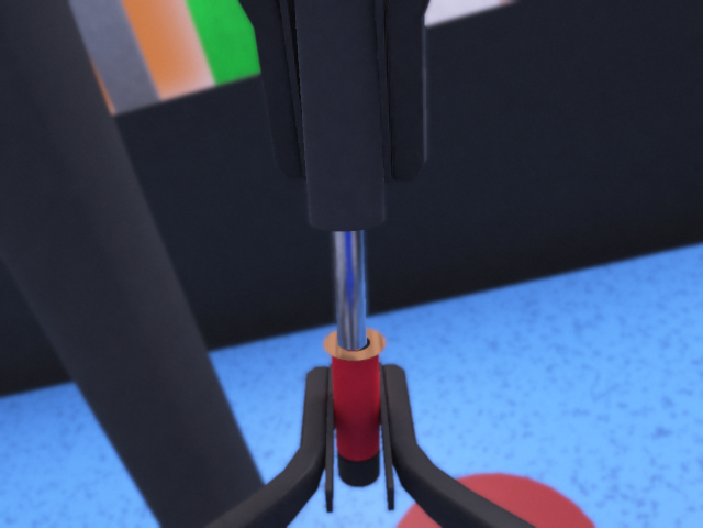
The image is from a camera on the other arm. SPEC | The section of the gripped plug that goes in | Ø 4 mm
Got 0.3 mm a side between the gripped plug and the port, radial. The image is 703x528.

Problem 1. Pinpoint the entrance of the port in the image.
(354, 343)
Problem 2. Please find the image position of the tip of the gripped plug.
(352, 346)
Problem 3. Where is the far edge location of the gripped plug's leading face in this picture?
(352, 341)
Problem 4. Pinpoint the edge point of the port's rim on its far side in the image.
(354, 334)
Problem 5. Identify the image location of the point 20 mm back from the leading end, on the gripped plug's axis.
(346, 204)
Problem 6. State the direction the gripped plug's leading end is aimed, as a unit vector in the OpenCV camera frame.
[0.04, 0.93, 0.36]
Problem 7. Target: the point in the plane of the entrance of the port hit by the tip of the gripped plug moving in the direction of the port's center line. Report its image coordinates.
(352, 359)
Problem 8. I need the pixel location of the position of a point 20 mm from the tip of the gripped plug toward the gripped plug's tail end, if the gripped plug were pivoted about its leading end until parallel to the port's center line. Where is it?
(347, 207)
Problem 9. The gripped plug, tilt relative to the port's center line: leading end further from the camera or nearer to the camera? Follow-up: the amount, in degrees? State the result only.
3° nearer
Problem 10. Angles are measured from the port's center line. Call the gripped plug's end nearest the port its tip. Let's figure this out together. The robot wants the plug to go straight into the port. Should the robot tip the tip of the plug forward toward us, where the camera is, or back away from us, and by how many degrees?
Back away from us, 3 degrees.
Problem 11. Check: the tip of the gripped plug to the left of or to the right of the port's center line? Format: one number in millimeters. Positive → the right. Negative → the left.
-0.3
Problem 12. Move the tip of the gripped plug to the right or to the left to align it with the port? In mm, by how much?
0.3 mm right
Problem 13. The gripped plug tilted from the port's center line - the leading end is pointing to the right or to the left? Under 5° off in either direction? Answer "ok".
ok
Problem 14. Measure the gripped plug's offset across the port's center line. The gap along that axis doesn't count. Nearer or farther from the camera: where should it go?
farther
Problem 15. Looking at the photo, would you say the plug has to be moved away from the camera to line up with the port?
Yes
